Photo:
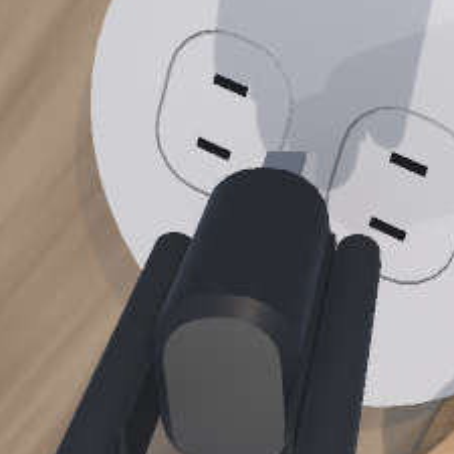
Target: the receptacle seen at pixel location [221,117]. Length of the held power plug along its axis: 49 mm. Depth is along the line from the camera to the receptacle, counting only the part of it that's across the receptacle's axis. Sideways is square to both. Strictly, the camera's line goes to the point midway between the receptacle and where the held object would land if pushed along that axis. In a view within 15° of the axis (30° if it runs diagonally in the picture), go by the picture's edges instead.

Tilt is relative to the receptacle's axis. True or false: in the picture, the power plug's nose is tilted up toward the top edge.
True
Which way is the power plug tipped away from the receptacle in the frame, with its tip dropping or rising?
rising
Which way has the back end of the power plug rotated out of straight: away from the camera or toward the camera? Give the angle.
Toward the camera, 8°
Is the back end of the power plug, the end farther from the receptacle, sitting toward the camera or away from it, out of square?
Toward the camera
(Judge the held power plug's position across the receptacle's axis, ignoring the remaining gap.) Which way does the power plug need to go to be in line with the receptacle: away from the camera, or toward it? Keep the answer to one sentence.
It needs to go away from the camera.
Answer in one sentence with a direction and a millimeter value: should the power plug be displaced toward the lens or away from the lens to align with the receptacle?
It should be displaced 7.7 mm away from the lens.
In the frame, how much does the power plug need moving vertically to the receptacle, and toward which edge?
16.3 mm, toward the top edge
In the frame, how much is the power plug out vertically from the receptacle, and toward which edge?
16.3 mm, toward the bottom edge
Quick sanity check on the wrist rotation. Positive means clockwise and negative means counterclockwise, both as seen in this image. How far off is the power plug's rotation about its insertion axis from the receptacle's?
-16°
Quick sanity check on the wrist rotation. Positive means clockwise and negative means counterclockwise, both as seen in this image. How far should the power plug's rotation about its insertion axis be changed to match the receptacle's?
16°
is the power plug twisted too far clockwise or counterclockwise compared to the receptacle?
counterclockwise
